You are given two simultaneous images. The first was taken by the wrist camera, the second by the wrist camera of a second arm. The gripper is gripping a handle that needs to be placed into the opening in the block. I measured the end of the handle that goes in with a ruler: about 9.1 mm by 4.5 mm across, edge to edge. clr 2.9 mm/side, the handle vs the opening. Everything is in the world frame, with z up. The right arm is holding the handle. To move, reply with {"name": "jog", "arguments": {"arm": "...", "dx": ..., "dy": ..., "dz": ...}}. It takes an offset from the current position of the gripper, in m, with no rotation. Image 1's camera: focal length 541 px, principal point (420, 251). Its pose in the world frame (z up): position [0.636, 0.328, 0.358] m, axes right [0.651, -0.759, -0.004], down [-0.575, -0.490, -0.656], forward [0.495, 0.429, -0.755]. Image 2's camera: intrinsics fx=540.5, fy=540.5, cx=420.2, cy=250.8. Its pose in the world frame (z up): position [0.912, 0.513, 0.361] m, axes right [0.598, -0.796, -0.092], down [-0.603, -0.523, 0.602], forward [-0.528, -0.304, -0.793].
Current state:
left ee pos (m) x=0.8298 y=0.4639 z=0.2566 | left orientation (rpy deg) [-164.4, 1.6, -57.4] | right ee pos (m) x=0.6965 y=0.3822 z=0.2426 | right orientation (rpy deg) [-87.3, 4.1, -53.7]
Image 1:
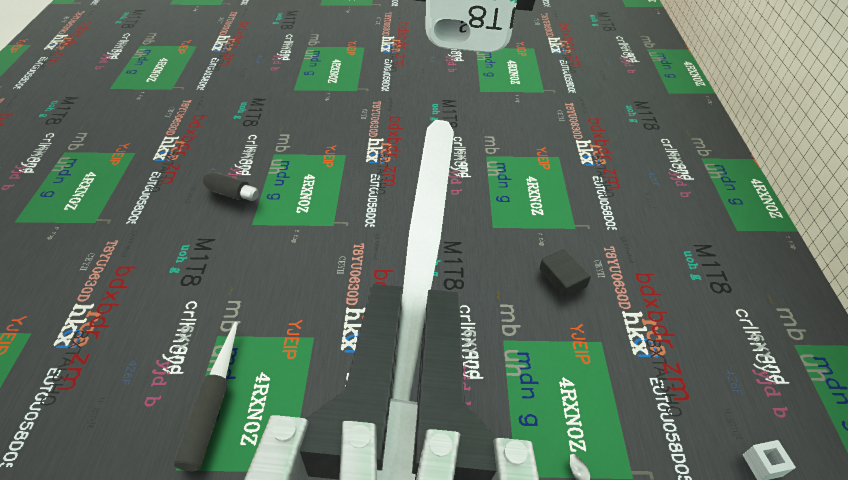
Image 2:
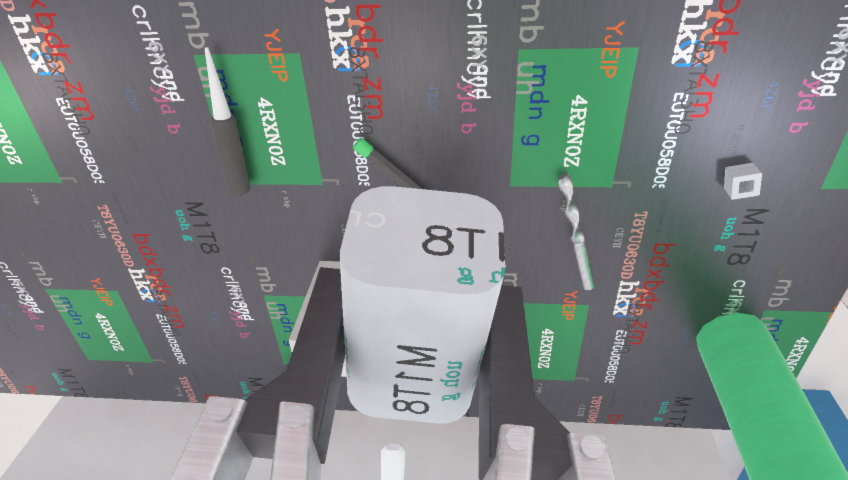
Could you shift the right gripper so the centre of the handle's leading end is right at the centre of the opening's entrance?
{"name": "jog", "arguments": {"arm": "right", "dx": 0.0457, "dy": 0.0319, "dz": 0.0046}}
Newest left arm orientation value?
[-164.4, 1.6, -57.4]
